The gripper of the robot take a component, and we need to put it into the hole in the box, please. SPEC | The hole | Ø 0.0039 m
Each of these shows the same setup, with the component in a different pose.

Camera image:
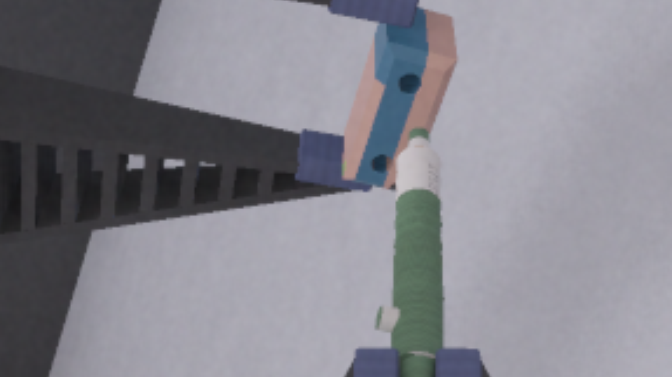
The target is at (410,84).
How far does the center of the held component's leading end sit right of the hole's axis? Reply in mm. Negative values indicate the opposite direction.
1.0
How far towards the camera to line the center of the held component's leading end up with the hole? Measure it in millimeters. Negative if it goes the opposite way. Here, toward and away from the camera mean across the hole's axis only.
3.7
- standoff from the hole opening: 10.7 mm

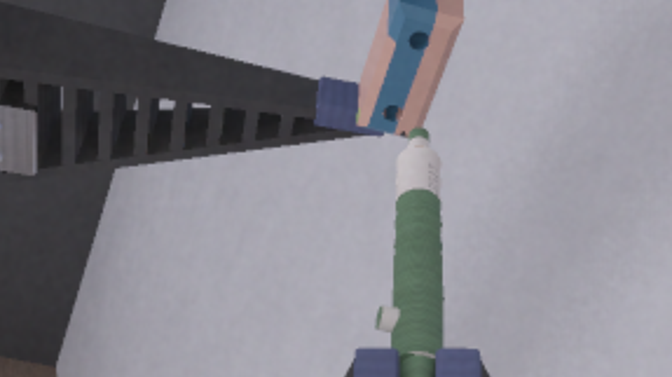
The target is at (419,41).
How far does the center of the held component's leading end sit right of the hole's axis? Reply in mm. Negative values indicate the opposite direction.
0.0
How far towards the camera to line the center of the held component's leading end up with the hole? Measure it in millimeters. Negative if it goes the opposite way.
0.0
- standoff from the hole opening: 29.0 mm

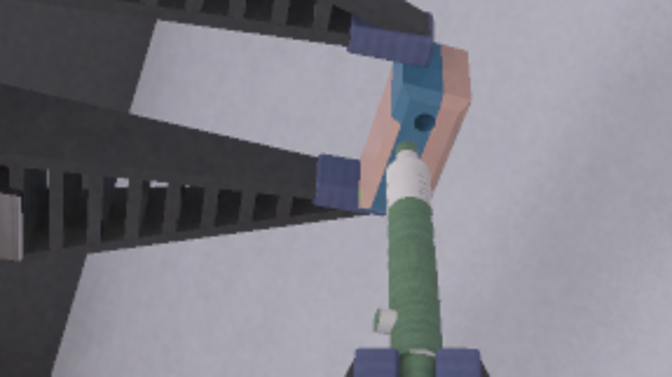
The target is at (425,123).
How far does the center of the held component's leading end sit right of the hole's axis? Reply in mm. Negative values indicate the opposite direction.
-3.3
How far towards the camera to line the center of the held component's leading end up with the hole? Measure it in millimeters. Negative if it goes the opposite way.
-2.3
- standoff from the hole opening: 10.6 mm

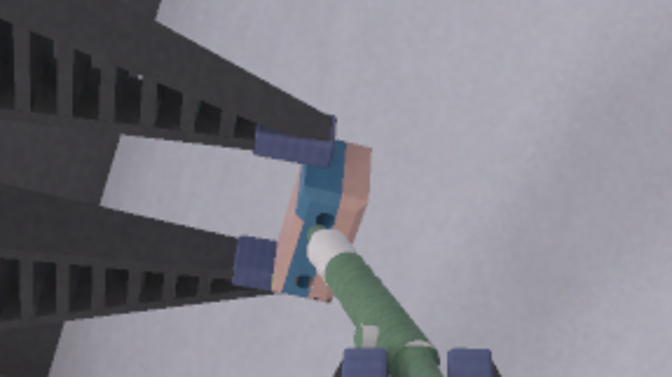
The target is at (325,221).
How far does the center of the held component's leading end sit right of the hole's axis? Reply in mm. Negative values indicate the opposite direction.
-1.4
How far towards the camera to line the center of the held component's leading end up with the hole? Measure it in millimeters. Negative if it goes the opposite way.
-10.2
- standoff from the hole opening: 14.9 mm

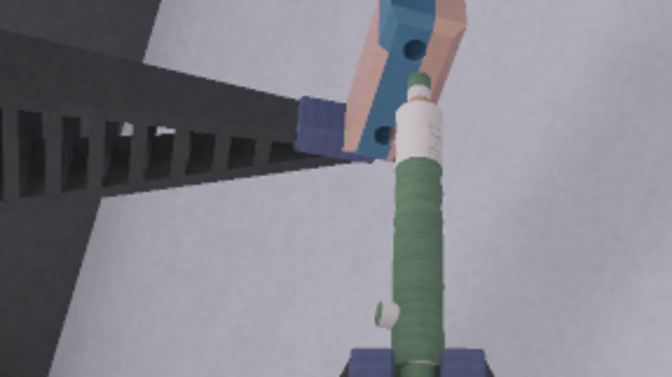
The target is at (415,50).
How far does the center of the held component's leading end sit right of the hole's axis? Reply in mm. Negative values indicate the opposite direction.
0.5
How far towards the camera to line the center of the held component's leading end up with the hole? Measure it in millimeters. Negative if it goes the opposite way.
1.9
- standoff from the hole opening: 5.4 mm

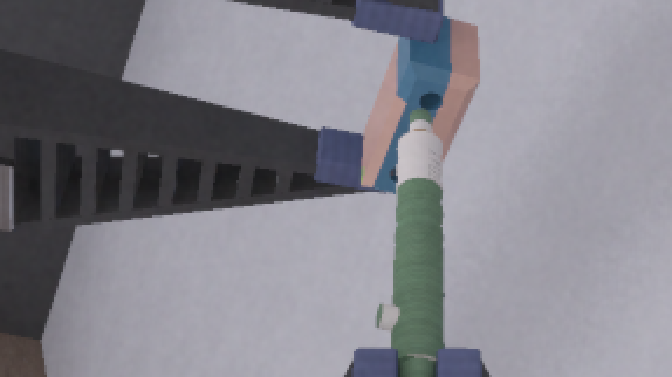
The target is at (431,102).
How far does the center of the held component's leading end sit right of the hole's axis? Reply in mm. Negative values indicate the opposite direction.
-1.8
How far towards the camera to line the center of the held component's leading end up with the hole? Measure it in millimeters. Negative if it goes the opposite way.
-2.8
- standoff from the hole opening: 7.5 mm

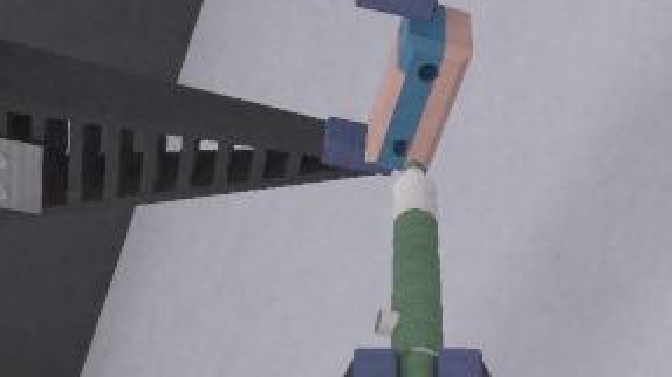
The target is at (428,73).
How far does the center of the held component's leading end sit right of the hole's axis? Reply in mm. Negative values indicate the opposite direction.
-2.5
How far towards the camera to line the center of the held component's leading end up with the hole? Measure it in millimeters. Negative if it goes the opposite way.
4.8
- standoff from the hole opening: 24.9 mm

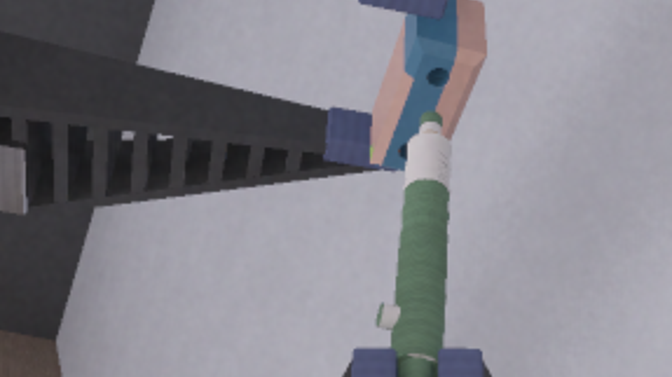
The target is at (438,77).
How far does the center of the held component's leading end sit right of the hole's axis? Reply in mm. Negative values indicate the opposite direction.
-1.3
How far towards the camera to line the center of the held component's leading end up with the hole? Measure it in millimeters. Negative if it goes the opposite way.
-0.1
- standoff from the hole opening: 11.4 mm
